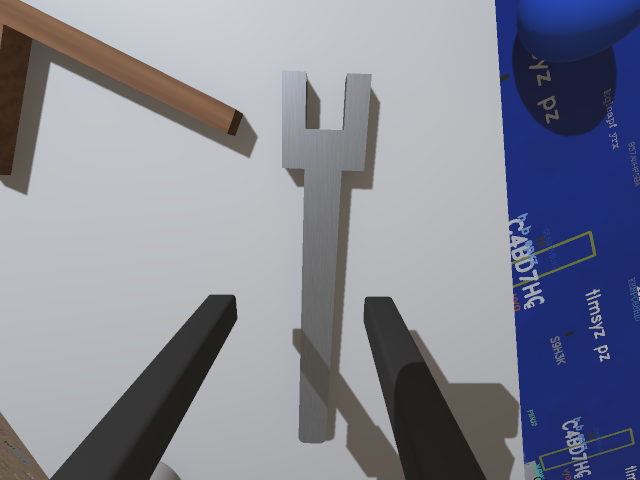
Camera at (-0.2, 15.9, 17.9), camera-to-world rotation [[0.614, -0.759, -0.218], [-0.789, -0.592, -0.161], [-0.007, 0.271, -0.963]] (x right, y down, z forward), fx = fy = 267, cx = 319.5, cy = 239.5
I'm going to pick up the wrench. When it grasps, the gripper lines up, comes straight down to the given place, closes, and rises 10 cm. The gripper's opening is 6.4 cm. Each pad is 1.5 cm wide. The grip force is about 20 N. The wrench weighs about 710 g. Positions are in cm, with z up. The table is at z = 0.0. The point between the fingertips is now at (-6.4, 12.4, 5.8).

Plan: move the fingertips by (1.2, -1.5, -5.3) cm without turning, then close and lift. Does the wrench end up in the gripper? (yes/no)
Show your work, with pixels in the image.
Open fingertips: (287, 267) and (379, 268)
Their height above the table: 0.5 cm
Way in: clear.
The fingers overlap it by 0.9 cm from their tips.
Width at the pads: 2.2 cm
Once gripped, the pads press on it head-on.
Weight: about 710 g
Center of mass: (318, 274), 0.4 cm horizontally from the middle of where it's gripped
The pads can hold that.
Answer: yes

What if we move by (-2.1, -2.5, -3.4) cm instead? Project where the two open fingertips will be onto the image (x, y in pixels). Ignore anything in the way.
(267, 323) and (364, 324)

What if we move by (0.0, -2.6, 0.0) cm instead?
(279, 333) and (401, 335)

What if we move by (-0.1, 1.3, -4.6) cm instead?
(241, 261) and (337, 263)

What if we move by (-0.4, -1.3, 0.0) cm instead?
(254, 326) and (377, 328)

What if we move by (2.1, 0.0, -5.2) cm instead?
(277, 246) and (371, 247)

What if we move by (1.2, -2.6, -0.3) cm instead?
(293, 316) and (415, 317)

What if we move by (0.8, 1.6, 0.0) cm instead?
(219, 277) and (349, 279)

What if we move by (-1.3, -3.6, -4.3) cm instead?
(289, 317) and (381, 318)
